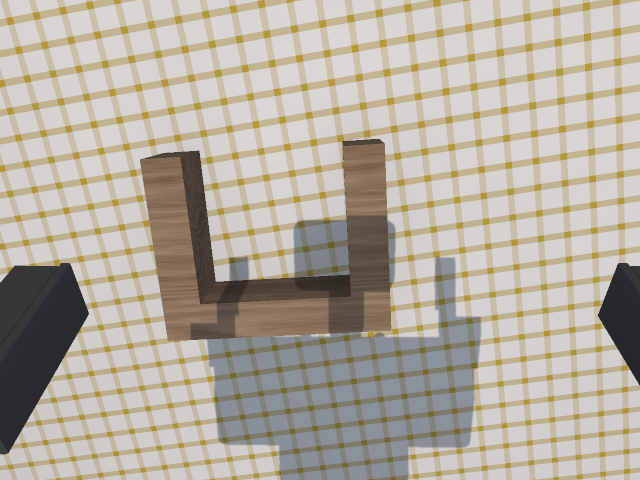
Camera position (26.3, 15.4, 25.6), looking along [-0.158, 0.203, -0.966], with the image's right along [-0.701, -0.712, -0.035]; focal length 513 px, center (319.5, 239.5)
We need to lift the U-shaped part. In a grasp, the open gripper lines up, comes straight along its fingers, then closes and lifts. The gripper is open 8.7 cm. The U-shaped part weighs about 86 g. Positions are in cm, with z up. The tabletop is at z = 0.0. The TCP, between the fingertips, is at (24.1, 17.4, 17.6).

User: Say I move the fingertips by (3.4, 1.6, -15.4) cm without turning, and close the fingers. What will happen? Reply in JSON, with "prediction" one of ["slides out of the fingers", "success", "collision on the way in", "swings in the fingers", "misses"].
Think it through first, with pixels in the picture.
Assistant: Open fingertips: (165, 143) and (357, 142)
Their height above the table: 2.3 cm
Way in: a finger hits the U-shaped part at (359, 165).
Answer: {"prediction": "collision on the way in"}
